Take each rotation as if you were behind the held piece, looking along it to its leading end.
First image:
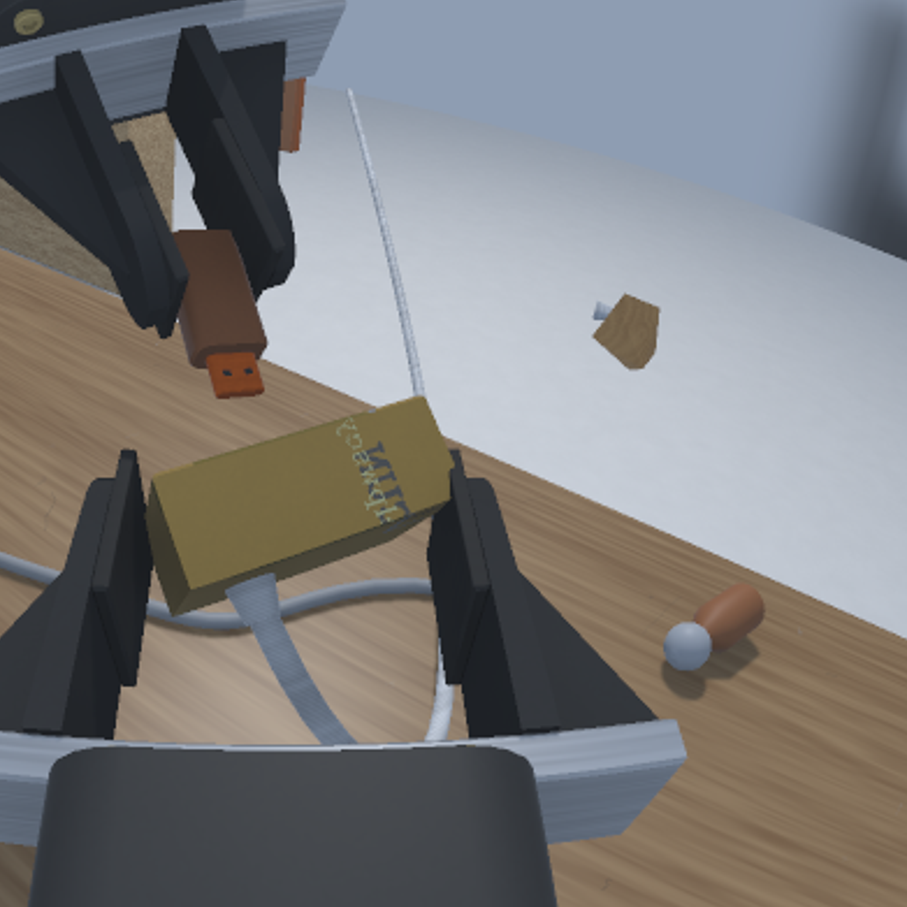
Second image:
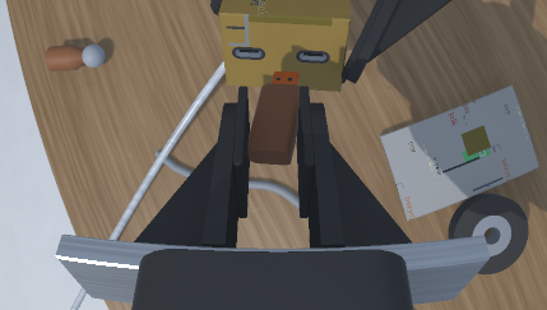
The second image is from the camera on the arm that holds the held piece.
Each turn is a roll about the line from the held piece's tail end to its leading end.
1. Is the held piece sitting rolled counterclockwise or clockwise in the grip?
Counterclockwise
